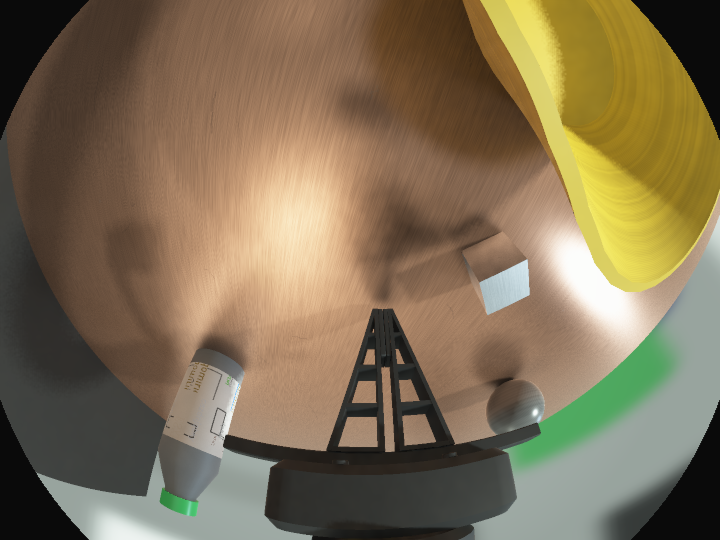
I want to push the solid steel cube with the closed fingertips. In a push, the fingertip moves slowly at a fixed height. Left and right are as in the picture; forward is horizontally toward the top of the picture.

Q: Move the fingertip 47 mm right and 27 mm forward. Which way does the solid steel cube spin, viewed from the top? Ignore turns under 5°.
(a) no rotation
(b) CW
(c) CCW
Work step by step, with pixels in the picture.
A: The push goes from (381, 315) to (477, 276).
In the picture, it goes mostly right.
The center of mass is at (496, 272). Projected to the push's height, it's at (493, 268).
The push's line passes through the center of mass.
Pushing right, through the center of mass, slides it with almost no turn.
Answer: a

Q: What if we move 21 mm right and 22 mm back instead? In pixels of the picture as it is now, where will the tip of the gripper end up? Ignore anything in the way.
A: (413, 339)

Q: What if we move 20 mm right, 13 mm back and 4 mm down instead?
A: (413, 324)
